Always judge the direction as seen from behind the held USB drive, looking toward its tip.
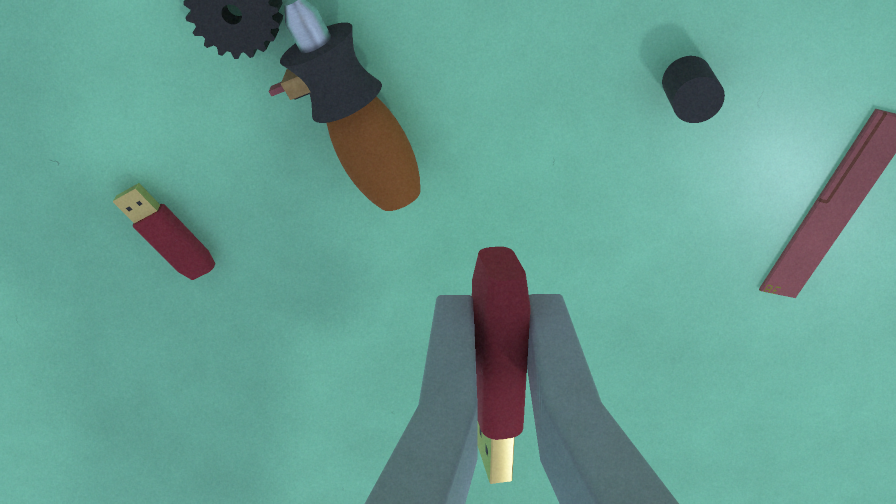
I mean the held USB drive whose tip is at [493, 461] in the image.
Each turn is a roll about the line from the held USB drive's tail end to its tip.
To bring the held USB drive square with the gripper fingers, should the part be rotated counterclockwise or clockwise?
Clockwise
